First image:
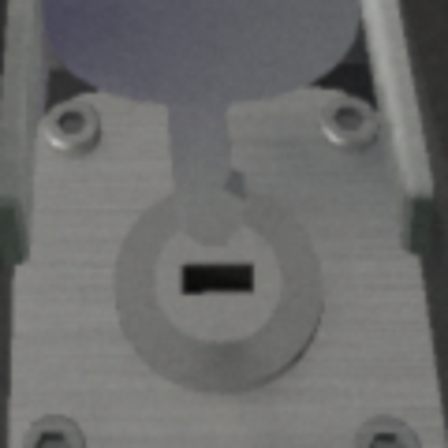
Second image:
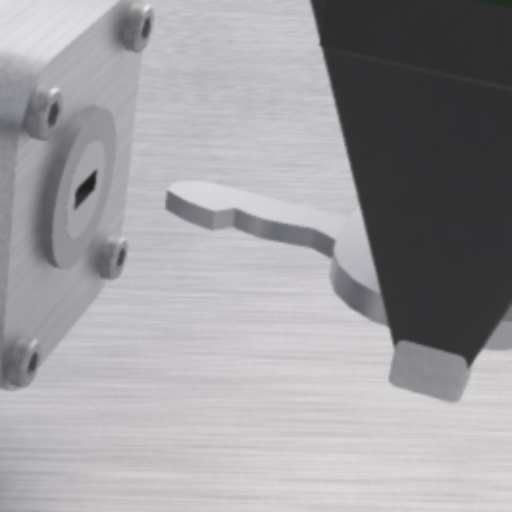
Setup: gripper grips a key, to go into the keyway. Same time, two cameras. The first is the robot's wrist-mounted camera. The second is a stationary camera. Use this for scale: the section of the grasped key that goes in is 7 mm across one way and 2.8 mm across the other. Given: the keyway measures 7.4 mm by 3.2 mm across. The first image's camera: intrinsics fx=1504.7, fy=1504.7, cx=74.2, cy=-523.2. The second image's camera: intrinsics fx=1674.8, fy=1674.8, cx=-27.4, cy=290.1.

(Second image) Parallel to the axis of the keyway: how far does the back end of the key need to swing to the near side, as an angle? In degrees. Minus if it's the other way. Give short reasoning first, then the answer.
Leading end at [168, 195]
20 mm back along its center line: [323, 235]
If it were straight, that would be at [324, 235]
The difference has a component of 0.3 px to the near side
At about 1.35 px/mm, that's 0.3 / 1.35 = 0.2 mm
Its back end leans asin(0.2 / 20) = 1° that way, so its leading end points to the far side
So: -1
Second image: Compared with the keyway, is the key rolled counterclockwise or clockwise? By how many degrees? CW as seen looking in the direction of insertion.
Counterclockwise, 2°
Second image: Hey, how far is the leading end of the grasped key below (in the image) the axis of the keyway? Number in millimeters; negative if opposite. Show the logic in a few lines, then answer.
Leading end at [168, 195], keyway at [85, 189]
Gap along the axis ≈ 11.1 mm
Pushed straight in, it lands at [86, 175]
Its miss has a component of 14.2 px toward the top of the picture
Scale that way ≈ 7.83 px/mm
Offset = 14.2 / 7.83 = 1.8 mm
So: -1.8
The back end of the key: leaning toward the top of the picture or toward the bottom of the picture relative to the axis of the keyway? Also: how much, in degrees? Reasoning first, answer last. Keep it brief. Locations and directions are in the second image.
Leading end at [168, 195]
20 mm back along its center line: [323, 235]
If it were straight, that would be at [324, 235]
The difference has a component of 0.8 px toward the bottom of the picture
At about 8.28 px/mm, that's 0.8 / 8.28 = 0.1 mm
Its back end leans asin(0.1 / 20) = 0° that way
So: 0°
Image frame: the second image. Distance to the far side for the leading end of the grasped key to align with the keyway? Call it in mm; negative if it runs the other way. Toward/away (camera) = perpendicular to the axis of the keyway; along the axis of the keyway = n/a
1.0
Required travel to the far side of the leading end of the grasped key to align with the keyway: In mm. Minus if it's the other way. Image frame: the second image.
1.0
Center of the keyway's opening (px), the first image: [217, 279]
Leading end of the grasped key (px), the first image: [213, 232]
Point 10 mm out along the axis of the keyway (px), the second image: [158, 208]
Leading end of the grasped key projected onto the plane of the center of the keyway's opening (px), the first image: [218, 298]
